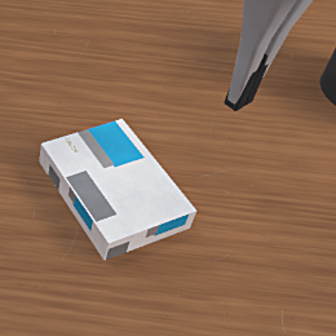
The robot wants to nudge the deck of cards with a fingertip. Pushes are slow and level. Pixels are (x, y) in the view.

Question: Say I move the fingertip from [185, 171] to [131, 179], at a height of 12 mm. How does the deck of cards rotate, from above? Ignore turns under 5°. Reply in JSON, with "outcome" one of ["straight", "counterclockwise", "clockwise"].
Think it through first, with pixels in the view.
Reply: In the view, it goes mostly left.
The center of mass is at [113, 184].
The push's line passes through the center of mass.
Pushing left, through the center of mass, slides it with almost no turn.
Answer: {"outcome": "straight"}
